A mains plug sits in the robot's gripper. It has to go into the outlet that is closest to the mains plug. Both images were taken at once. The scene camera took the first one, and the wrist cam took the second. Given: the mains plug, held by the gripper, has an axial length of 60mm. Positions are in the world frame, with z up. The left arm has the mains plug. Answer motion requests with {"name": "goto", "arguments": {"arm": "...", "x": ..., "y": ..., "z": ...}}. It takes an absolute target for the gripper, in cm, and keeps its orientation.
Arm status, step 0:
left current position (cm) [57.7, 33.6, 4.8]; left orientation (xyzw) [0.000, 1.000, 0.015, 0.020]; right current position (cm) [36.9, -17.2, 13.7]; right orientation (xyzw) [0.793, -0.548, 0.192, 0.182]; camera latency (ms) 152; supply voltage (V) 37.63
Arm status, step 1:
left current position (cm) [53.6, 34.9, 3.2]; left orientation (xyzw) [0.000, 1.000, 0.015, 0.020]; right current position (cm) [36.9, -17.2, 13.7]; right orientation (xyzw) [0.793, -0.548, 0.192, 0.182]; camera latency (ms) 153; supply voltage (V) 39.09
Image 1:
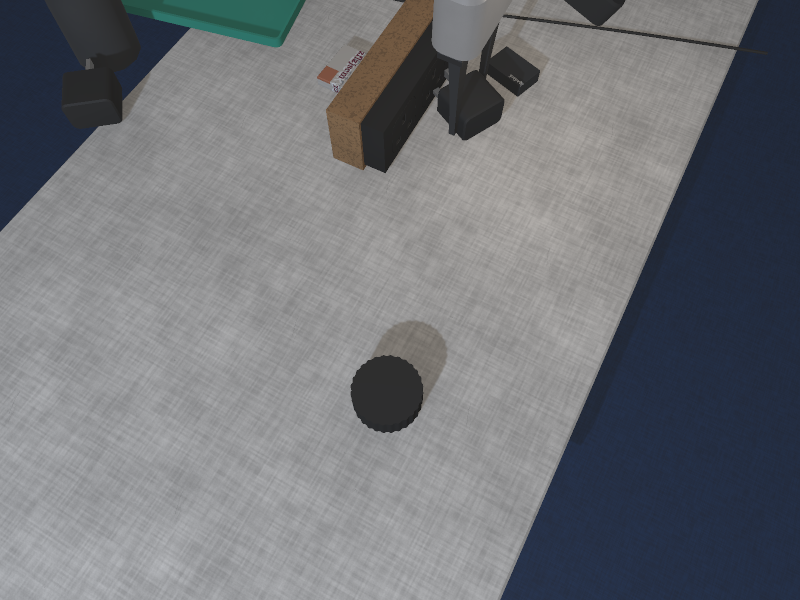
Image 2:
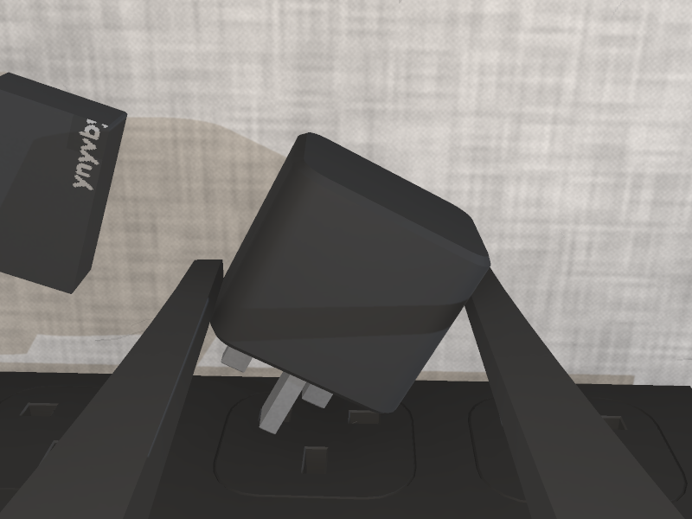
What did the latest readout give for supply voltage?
39.09 V
